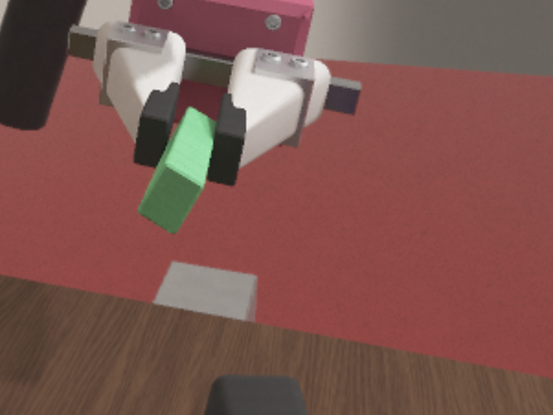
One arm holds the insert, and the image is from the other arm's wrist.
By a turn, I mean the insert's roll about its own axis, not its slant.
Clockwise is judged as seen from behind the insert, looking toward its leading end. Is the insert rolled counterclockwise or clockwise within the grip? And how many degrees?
18 degrees counterclockwise

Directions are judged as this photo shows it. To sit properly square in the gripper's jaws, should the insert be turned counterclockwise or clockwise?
counterclockwise
